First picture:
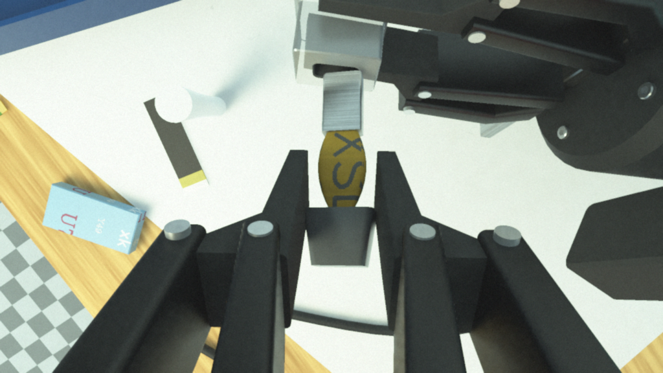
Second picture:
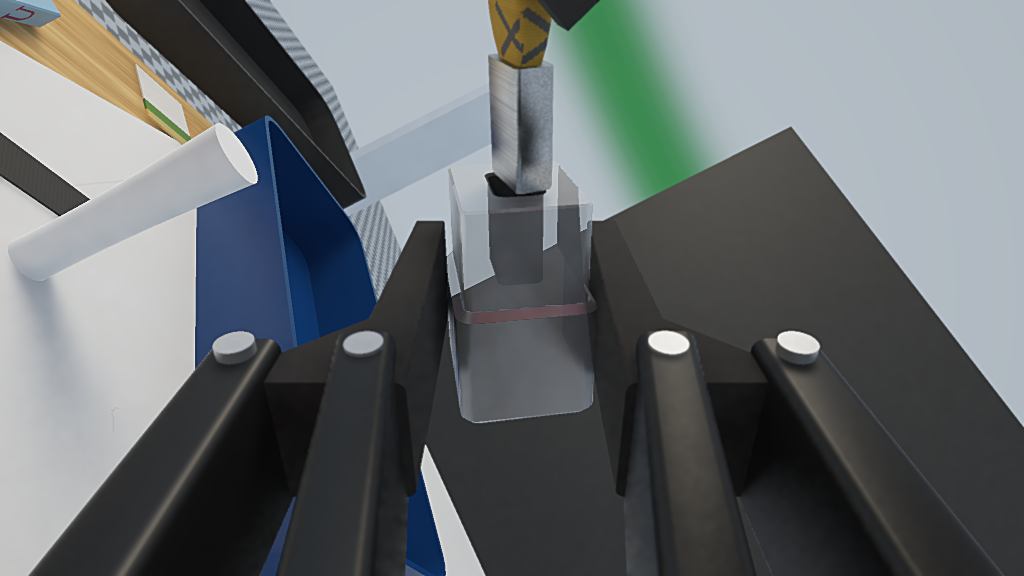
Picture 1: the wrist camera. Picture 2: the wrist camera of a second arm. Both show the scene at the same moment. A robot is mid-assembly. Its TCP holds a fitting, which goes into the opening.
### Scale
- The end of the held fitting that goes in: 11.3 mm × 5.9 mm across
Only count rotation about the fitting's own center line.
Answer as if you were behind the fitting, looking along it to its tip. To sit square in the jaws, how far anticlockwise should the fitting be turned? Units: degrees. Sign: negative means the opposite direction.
-10
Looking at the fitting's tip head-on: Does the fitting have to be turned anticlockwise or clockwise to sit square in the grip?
anticlockwise
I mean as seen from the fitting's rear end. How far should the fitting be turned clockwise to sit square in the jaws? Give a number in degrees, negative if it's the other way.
+10
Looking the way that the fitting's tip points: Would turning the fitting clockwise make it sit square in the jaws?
yes
